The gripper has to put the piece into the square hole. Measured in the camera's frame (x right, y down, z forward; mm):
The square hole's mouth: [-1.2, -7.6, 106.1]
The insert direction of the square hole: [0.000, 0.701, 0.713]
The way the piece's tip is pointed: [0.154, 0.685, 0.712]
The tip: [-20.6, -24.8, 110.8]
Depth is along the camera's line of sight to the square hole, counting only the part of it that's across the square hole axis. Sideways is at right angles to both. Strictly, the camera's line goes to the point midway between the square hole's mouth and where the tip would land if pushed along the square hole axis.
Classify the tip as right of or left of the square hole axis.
left
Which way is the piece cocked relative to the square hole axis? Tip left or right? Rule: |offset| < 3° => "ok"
right
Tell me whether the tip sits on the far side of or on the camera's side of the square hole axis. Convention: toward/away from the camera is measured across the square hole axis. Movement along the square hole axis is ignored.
far side
